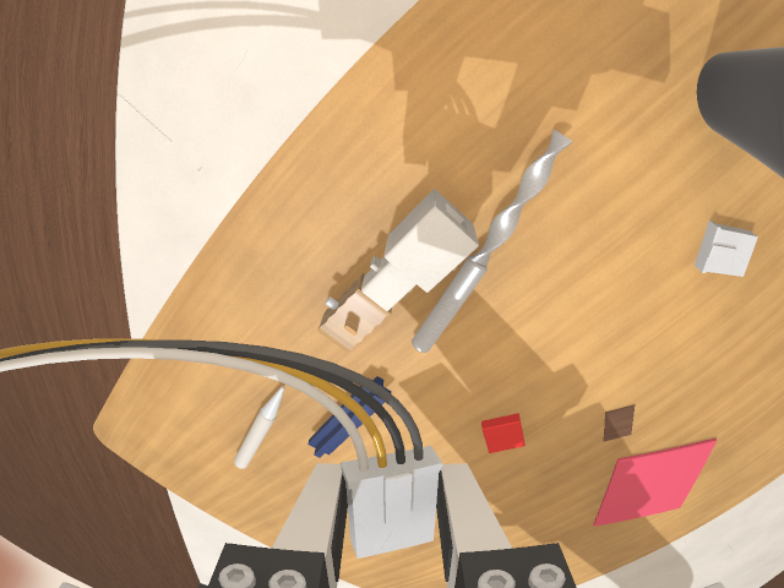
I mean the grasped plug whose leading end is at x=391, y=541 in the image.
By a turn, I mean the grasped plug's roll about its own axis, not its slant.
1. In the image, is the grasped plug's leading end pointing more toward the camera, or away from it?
Away
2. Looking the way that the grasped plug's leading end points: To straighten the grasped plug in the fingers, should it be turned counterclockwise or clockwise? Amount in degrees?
18° clockwise
